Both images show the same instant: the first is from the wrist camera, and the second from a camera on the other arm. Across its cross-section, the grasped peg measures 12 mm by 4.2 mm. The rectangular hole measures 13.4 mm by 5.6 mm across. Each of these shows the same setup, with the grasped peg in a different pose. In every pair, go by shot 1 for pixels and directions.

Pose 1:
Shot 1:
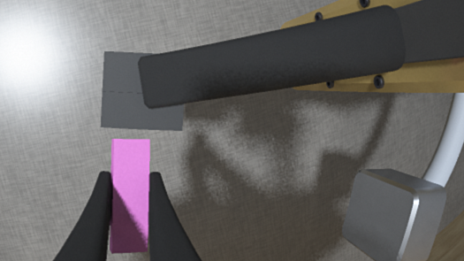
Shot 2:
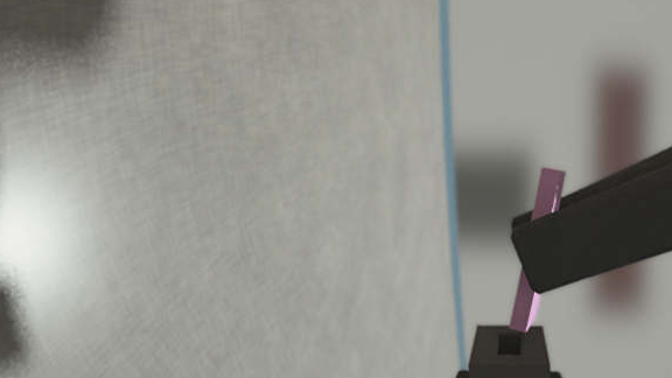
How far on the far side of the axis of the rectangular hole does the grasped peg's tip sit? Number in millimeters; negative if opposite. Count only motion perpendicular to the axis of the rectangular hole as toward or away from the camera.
-3.2

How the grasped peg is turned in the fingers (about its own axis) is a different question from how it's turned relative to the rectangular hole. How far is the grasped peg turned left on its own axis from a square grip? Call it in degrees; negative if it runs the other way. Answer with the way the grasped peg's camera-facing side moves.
-14

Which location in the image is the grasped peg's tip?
(130, 139)

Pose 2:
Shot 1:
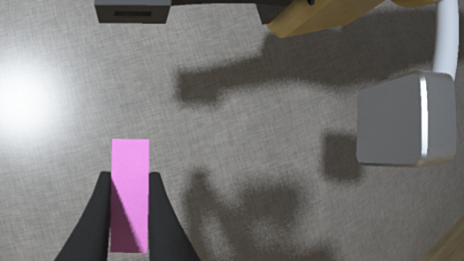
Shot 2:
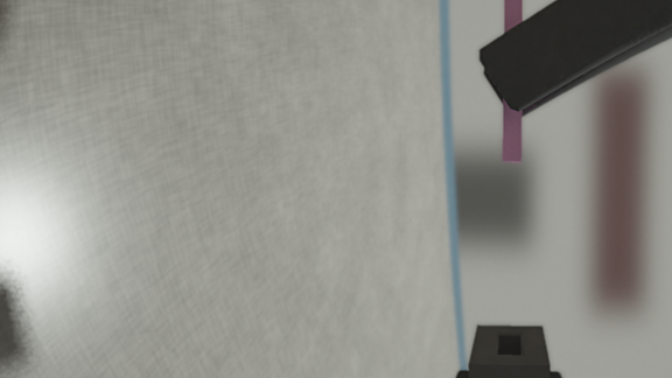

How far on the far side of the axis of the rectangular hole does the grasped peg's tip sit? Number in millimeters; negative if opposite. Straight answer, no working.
0.0

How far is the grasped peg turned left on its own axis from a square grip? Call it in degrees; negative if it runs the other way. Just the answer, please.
0

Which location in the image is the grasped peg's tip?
(130, 139)

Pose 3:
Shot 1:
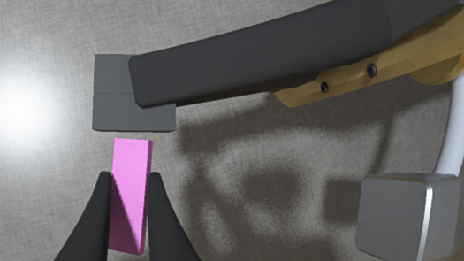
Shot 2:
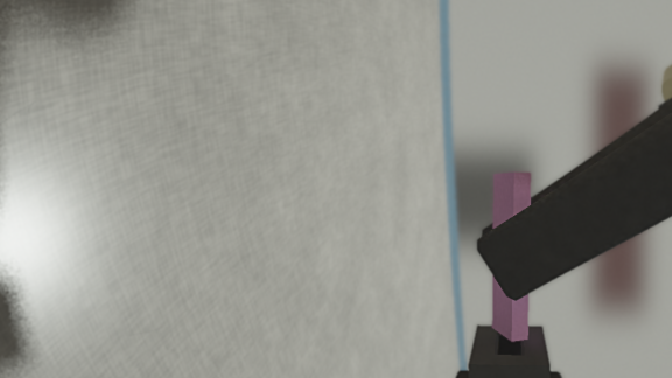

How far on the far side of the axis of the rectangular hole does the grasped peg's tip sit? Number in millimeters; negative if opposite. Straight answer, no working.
0.1

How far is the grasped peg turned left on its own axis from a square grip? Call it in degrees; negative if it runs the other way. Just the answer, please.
25

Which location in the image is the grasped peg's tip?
(133, 139)

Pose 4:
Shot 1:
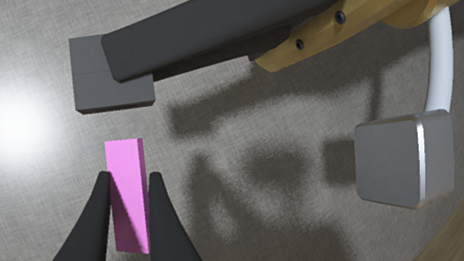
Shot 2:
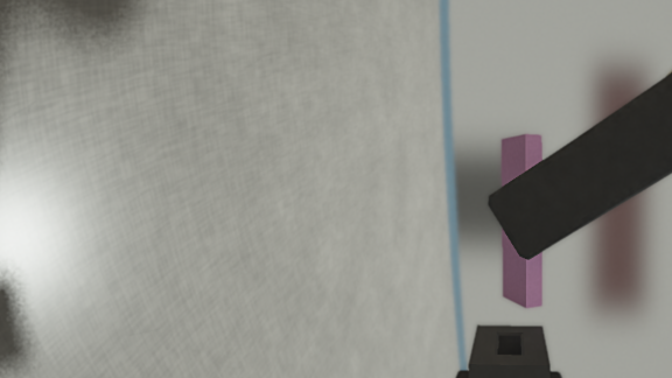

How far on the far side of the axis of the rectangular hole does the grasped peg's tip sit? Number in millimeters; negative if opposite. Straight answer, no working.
-2.7

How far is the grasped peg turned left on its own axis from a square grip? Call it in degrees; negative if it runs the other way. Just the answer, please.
27

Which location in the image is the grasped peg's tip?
(123, 139)
